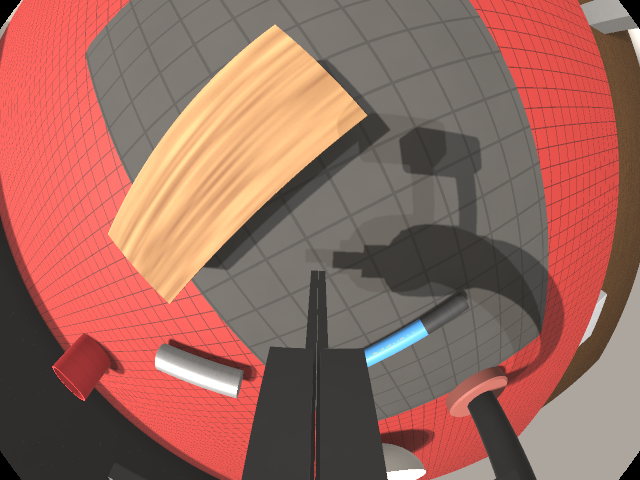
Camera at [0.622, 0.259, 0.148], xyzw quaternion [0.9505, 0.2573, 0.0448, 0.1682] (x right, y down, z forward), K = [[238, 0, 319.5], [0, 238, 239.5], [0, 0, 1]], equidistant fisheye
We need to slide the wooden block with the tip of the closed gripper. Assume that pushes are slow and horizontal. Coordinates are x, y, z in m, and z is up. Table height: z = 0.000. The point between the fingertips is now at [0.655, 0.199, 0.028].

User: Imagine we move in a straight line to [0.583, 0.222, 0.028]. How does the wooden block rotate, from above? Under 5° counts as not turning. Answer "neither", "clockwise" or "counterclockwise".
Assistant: neither
